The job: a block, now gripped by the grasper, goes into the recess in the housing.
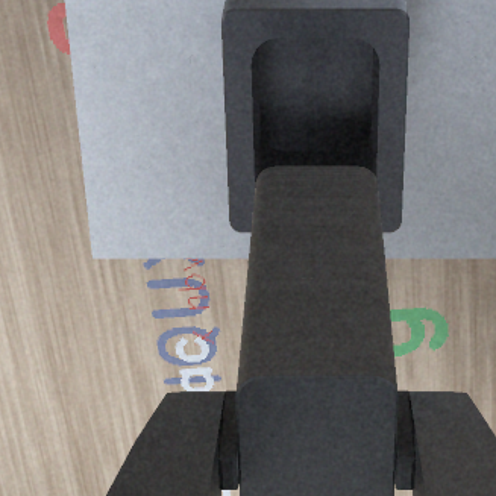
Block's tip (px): (316, 250)
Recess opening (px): (315, 127)
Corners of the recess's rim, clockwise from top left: (250, 37), (380, 37), (375, 210), (255, 210)
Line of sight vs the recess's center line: 22 degrees
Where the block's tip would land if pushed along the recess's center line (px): (316, 163)
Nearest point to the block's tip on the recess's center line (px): (315, 211)

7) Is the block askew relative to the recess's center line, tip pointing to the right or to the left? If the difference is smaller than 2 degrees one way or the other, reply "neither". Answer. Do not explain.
neither

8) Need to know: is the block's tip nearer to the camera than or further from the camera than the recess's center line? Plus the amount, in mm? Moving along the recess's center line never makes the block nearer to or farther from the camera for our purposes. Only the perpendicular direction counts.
6.7 mm further

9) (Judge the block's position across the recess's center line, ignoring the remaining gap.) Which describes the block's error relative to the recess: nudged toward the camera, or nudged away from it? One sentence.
It's nudged away from the camera.

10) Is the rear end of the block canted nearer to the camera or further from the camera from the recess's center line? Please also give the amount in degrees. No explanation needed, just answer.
0 degrees

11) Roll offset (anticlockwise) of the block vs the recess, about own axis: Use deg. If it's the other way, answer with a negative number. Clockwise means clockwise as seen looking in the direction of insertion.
0
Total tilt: 0 degrees
